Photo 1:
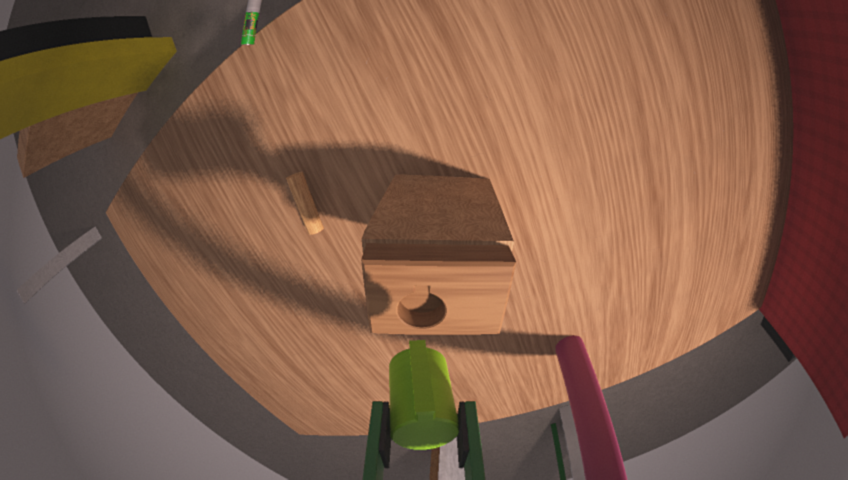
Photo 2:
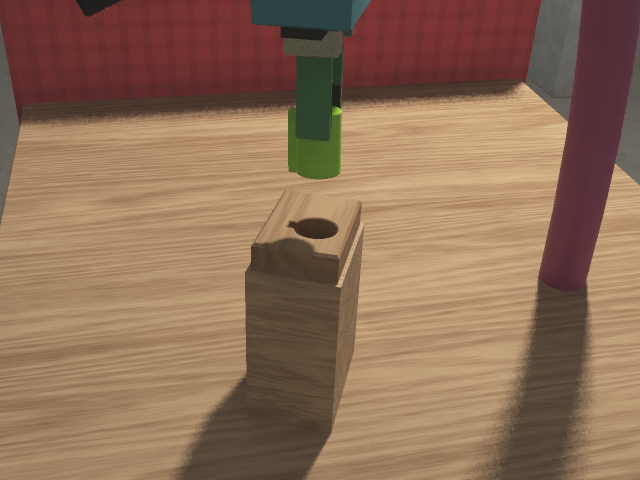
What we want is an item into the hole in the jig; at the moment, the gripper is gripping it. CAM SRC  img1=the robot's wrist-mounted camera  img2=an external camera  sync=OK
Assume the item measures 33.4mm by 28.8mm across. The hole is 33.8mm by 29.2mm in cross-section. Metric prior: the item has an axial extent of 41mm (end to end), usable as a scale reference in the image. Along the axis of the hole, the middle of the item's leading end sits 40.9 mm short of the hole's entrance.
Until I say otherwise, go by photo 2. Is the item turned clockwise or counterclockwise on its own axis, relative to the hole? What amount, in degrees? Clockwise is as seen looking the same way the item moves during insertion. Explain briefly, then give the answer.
Across its leading end, its midline runs from (294, 171) to (342, 174)
Matched to the hole, that would run from (294, 170) to (342, 174)
So it's rolled about 1° counterclockwise
So: counterclockwise, 1°
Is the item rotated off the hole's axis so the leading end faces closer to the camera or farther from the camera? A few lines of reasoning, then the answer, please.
Leading end at (318, 172)
20 mm back along its center line: (318, 142)
If it were straight, that would be at (320, 143)
The difference has a component of 1.3 px farther from the camera
At about 0.6 px/mm, that's 1.3 / 0.6 = 2.2 mm
Its rear end leans asin(2.2 / 20) = 6° that way, so its leading end points closer to the camera
So: closer
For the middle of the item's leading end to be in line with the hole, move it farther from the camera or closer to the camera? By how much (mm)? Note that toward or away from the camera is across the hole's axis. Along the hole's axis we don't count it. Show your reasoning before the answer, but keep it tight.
Photo 2: leading end at (318, 172), hole at (315, 227)
Photo 1: leading end at (417, 365), hole at (421, 311)
Let g be the gap along the axis, d the offset away from photo 2's camera, and s the offset to the right in photo 2
s ≈ -0.4 mm
In photo 2 it looks 35.3 mm out along the axis: 0.88 g + 0.47 d = 35.3
In photo 1 it looks -1.6 mm across the axis (right is positive): 0.98 d + 0.18 s = -1.6
Solving: g = 40.9 mm, d = -1.6 mm
So: farther, 1.6 mm
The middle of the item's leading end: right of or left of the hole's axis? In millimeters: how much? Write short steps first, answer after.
Leading end at (318, 172), hole at (315, 227)
Gap along the axis ≈ 40.9 mm
Pushed straight in, it lands at (315, 228)
Its miss has a component of 0.7 px left
Scale that way ≈ 1.5 px/mm
Offset = 0.7 / 1.5 = 0.5 mm
So: left, 0.5 mm
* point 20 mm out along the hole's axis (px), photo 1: (421, 335)
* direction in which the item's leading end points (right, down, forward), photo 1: [-0.09, -0.43, 0.90]
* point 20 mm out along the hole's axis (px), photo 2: (317, 200)
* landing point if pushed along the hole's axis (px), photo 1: (418, 311)
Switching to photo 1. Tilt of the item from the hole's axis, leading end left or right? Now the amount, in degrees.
left, 5°
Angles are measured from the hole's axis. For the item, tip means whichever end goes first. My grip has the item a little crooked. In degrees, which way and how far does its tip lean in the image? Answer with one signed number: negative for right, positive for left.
5°
